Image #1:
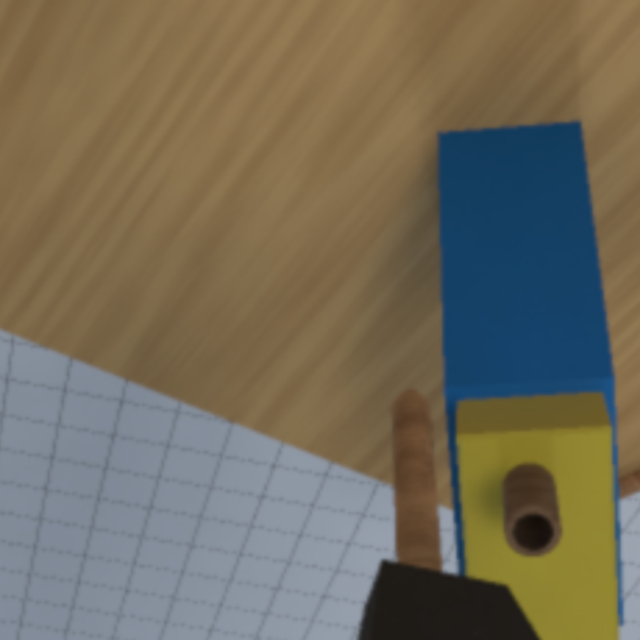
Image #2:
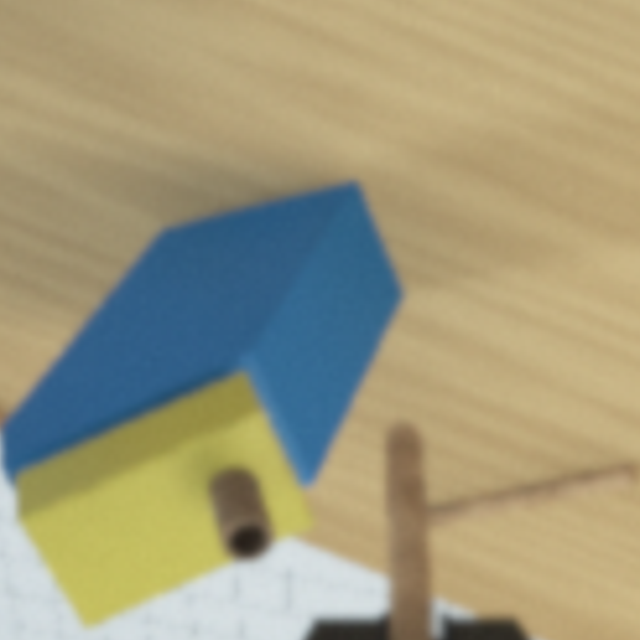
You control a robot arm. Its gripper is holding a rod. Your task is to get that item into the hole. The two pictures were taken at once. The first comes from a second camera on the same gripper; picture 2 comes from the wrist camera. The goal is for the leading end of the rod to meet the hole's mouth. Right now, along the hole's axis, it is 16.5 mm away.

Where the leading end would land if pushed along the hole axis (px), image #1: [414, 361]
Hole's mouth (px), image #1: [533, 532]
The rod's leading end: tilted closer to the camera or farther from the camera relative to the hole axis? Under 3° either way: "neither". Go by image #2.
Closer
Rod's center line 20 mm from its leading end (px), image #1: [414, 479]
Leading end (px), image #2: [403, 426]
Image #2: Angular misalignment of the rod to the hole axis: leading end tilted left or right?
Right
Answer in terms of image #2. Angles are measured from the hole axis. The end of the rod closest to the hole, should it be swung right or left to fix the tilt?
It should be swung left.
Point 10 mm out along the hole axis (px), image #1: [535, 559]
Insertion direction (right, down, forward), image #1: [0.07, -0.33, 0.94]
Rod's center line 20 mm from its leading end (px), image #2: [406, 505]
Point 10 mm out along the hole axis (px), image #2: [257, 571]
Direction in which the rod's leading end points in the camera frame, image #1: [0.00, -0.55, 0.84]
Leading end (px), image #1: [410, 396]
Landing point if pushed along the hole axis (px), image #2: [378, 383]
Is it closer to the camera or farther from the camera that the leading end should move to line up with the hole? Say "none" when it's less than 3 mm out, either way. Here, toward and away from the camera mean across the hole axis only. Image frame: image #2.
Farther
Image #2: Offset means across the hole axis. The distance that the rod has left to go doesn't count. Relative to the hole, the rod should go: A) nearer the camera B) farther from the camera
B
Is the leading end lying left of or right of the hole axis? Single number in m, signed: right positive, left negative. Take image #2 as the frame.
0.0294
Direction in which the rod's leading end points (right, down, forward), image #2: [0.00, -0.55, 0.84]
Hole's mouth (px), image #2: [248, 540]
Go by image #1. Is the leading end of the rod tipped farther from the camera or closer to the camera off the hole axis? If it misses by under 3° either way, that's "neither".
Closer
